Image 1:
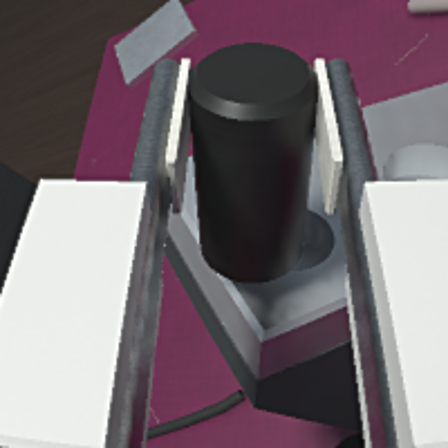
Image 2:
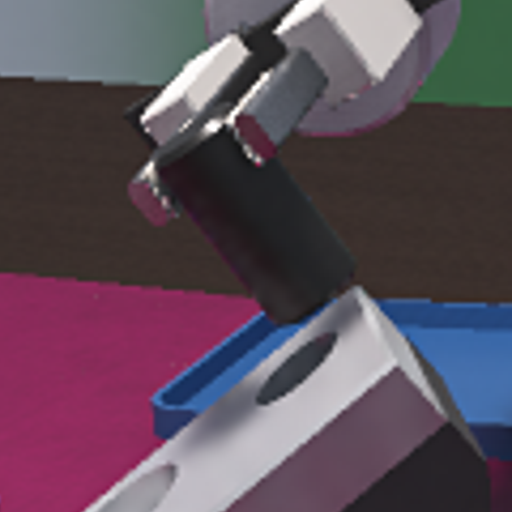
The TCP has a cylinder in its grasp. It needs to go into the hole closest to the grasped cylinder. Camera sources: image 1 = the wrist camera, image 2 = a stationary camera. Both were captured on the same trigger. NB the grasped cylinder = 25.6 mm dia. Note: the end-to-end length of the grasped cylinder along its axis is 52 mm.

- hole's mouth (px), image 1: (288, 236)
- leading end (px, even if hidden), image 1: (251, 247)
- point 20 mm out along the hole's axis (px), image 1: (293, 181)
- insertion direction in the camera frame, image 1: [-0.03, 0.85, 0.52]
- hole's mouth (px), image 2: (297, 368)
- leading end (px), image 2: (319, 298)
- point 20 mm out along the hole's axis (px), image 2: (244, 308)
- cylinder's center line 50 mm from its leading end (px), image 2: (196, 137)
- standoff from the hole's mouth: 8.3 mm
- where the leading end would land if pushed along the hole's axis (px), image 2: (340, 322)
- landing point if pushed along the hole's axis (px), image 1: (250, 269)
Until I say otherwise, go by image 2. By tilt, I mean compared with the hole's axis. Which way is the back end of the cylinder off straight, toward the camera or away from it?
Away from the camera, by 2°.
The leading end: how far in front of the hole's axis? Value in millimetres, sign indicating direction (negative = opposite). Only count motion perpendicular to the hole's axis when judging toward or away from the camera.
-4.7
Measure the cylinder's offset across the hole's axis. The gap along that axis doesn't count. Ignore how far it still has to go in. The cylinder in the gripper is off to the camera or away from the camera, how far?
Away from the camera, 4.7 mm.
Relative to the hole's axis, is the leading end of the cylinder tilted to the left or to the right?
left
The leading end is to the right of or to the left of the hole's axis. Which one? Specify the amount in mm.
right, 15.3 mm
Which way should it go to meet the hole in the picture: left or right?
Left
